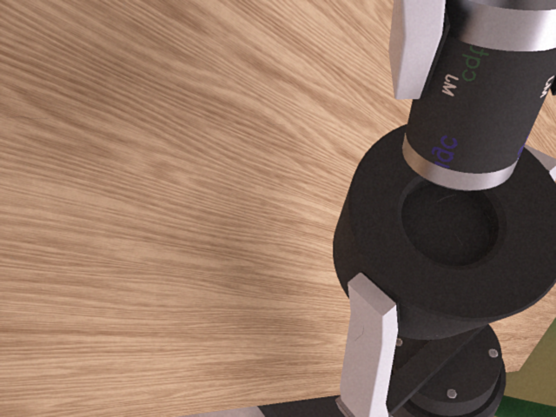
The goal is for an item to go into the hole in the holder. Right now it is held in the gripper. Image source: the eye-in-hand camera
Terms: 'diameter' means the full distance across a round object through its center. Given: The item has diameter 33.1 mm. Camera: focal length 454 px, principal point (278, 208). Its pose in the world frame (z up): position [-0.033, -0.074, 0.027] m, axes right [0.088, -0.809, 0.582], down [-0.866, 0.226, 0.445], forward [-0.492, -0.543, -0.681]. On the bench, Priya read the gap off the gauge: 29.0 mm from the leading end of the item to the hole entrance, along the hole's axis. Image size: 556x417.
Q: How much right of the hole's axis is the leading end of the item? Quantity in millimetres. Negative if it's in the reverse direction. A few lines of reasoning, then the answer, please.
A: Leading end at (455, 159), hole at (451, 217)
Gap along the axis ≈ 29.0 mm
Pushed straight in, it lands at (427, 196)
Its miss has a component of 21.7 px left
Scale that way ≈ 2.7 px/mm
Offset = 21.7 / 2.7 = 8.0 mm
Final answer: -8.0

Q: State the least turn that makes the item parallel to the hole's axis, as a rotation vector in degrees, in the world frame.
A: [3, -19, 13]

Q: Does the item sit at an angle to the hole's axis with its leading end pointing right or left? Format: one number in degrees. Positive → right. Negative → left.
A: 1

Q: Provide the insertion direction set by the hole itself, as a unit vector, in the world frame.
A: [-0.78, -0.42, -0.46]

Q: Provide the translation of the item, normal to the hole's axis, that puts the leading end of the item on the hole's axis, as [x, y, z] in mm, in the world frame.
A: [-4.3, -3.1, 10.1]

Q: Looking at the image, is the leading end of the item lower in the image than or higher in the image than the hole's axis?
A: Higher

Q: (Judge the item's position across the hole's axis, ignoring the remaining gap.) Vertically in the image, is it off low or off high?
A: High

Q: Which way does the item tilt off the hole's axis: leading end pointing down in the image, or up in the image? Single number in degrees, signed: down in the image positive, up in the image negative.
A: 23

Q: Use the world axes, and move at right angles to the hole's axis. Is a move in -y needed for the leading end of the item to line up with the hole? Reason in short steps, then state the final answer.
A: Move right ≈ 8.0 mm, along [0.09, -0.81, 0.58]
Move down in the image ≈ 8.2 mm, along [-0.62, 0.42, 0.67]
y: 8.0 × -0.81 + 8.2 × 0.42 = -3.0 mm
Final answer: Yes

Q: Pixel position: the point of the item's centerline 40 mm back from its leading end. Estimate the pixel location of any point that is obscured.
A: (495, 34)

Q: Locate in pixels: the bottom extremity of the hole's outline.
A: (459, 264)

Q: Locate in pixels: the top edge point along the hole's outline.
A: (445, 173)

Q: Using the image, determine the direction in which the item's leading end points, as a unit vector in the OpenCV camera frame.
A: [0.02, 0.72, 0.70]

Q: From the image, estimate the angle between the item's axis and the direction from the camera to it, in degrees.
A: 54°

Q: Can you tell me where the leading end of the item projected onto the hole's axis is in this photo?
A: (485, 183)
